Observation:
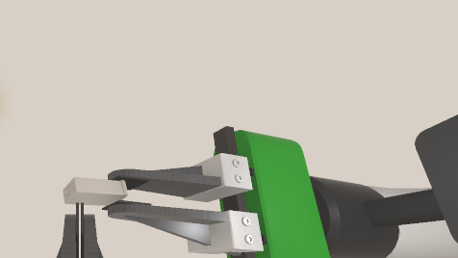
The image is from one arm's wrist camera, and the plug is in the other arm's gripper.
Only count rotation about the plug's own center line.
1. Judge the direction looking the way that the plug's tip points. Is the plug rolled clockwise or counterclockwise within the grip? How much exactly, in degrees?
Clockwise, 16°

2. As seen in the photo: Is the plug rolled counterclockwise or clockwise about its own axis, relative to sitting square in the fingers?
Counterclockwise

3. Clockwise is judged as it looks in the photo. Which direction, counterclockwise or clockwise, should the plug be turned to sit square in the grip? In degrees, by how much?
Clockwise, 16°

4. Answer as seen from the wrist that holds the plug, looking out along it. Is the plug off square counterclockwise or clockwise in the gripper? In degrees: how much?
Clockwise, 16°
